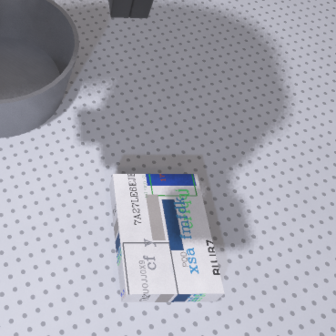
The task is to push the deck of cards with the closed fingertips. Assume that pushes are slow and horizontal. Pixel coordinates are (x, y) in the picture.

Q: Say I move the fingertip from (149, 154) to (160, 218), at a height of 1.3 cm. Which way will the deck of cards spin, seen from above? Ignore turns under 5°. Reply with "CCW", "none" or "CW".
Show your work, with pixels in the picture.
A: In the picture, it goes mostly down.
The center of mass is at (161, 234).
The push's line passes through the center of mass.
Pushing down, through the center of mass, slides it with almost no turn.
Answer: none
